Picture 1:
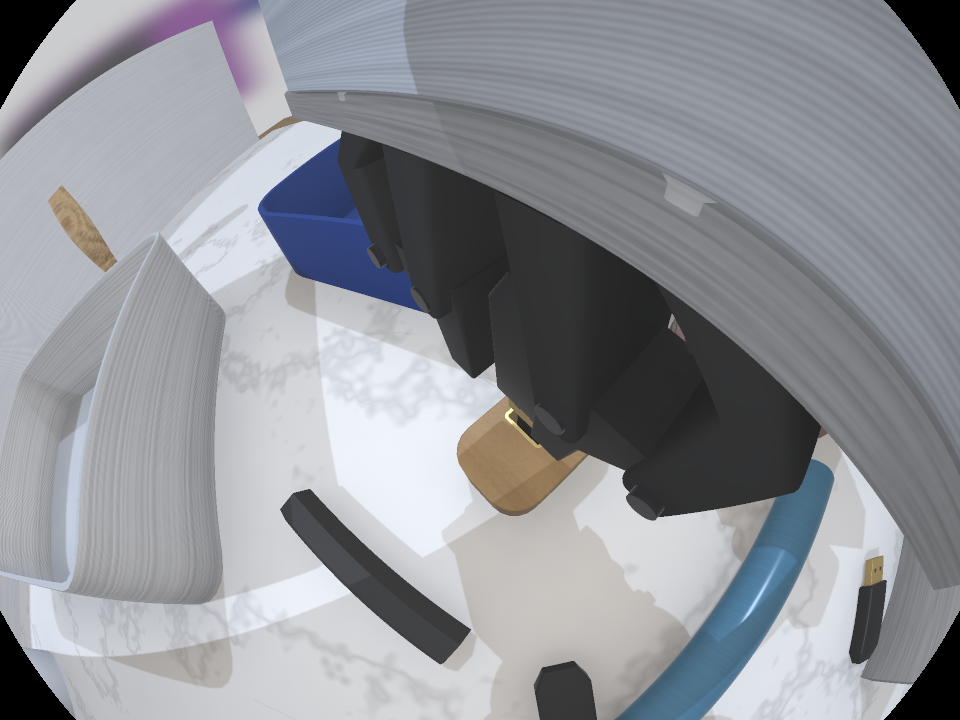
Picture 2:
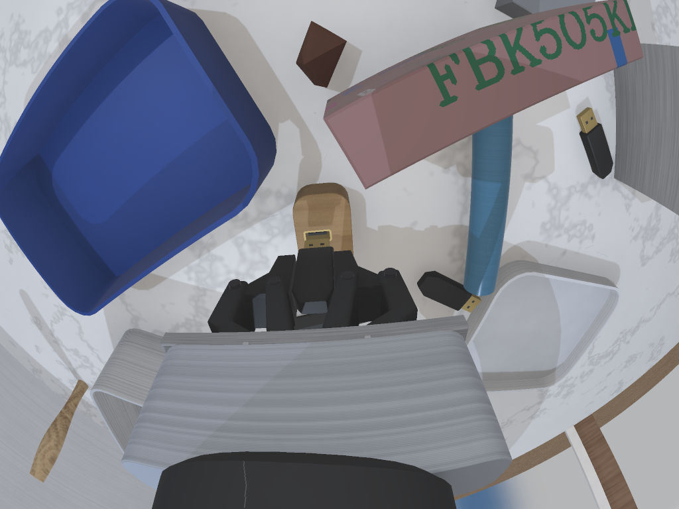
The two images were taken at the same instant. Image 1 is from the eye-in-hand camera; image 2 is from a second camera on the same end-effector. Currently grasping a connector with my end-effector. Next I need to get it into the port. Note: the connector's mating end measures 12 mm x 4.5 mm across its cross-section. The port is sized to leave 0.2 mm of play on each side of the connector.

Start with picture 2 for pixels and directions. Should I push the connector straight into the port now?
Yes. It's lined up and straight, so guide it straight in.

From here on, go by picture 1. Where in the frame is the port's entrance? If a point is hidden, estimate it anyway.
(528, 424)

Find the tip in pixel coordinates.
(530, 415)

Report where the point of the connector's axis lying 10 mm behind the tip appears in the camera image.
(532, 399)

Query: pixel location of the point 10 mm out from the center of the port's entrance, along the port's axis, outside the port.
(530, 411)

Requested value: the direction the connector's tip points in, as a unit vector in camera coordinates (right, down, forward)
[0.09, 0.51, 0.85]

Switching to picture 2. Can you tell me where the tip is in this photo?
(317, 243)

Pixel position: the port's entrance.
(317, 236)

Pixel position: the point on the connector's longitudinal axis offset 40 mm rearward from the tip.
(314, 292)

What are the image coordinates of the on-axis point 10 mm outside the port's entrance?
(317, 245)

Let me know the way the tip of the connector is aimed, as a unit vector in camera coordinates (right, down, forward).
[-0.03, -0.50, 0.86]

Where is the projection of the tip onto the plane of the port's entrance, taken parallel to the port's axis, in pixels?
(318, 236)

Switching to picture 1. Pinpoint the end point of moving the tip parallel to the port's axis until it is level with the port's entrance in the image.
(528, 425)
